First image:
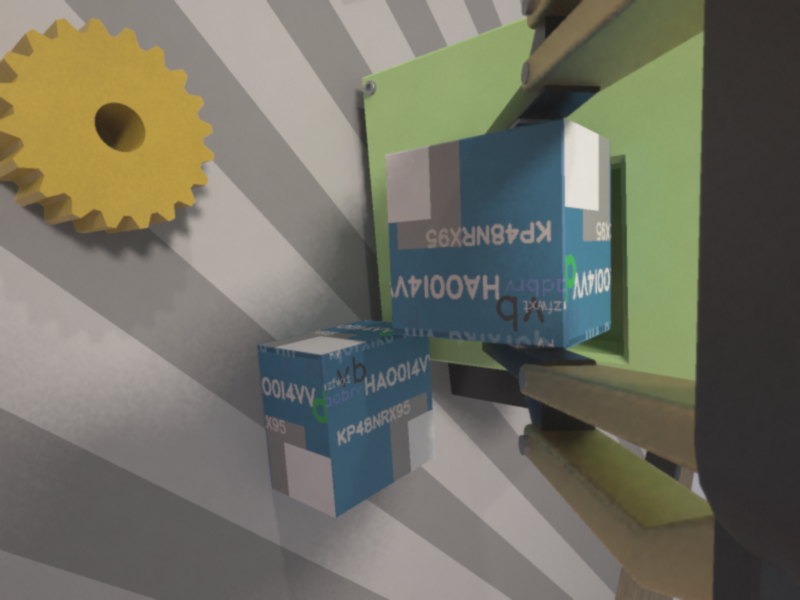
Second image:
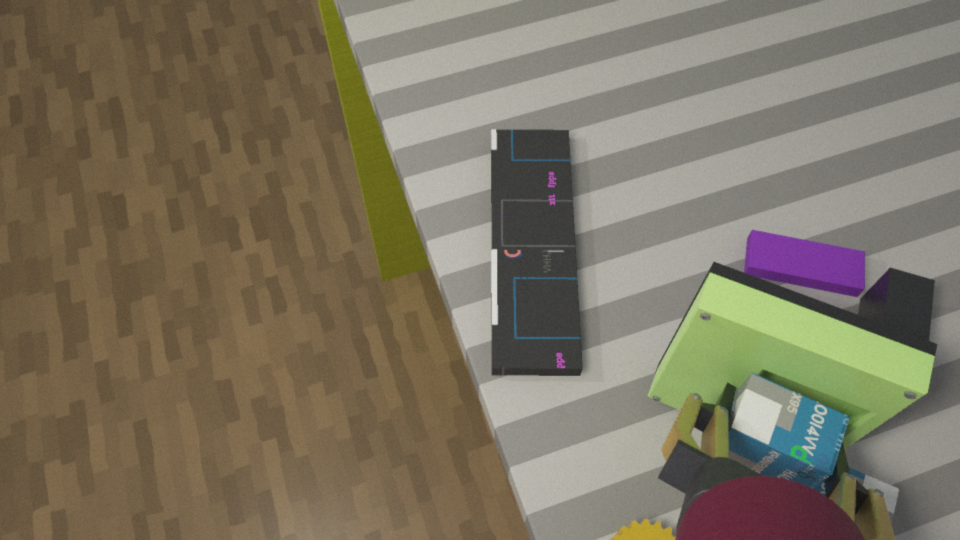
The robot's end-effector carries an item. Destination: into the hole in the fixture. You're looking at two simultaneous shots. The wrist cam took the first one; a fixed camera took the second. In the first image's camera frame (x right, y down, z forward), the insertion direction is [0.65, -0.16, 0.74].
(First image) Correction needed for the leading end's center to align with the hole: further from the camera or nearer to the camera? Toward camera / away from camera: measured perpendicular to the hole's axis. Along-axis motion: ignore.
Further

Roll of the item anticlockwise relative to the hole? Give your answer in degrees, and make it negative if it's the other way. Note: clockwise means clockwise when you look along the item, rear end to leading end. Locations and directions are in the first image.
0.0

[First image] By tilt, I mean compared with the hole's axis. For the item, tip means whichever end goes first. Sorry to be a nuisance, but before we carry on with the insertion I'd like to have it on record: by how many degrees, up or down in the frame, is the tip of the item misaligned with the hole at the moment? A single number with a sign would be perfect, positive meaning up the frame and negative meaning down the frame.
-3.1°

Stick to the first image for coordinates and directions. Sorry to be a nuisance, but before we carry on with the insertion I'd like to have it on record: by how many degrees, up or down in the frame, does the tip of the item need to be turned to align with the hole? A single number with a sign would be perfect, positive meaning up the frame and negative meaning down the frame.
+3.1°

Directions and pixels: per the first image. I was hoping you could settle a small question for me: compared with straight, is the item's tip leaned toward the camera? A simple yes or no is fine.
No

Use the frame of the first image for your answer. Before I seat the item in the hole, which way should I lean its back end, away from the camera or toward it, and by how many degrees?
Away from the camera, by 2.3 degrees.

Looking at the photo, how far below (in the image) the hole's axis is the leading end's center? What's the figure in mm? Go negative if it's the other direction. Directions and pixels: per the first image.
-7.9

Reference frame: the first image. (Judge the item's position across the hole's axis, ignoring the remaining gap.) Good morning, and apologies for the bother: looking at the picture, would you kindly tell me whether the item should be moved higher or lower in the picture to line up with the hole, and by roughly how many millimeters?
Lower, by 7.9 mm
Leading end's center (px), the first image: [523, 240]
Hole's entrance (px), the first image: [529, 264]
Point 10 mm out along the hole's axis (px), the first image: [515, 267]
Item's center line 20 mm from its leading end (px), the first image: [493, 241]
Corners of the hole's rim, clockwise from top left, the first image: [452, 186], [618, 162], [621, 357], [462, 341]
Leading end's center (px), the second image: [783, 410]
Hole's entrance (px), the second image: [798, 409]
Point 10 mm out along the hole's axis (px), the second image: [794, 424]
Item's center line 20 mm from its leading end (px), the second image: [772, 441]
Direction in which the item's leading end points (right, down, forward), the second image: [0.46, -0.77, 0.45]
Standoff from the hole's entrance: 4.8 mm
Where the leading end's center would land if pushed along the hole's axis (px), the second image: [785, 403]
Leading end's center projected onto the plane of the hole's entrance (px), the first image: [530, 240]

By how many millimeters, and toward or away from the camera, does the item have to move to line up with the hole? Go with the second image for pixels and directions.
2.4 mm away from the camera.

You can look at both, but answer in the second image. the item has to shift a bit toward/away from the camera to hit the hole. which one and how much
away, 2.4 mm

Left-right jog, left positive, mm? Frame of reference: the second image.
-7.7 mm

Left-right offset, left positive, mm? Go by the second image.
7.7 mm

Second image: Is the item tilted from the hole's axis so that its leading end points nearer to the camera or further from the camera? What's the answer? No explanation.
Further

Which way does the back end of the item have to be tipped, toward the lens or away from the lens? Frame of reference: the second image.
Away from the lens
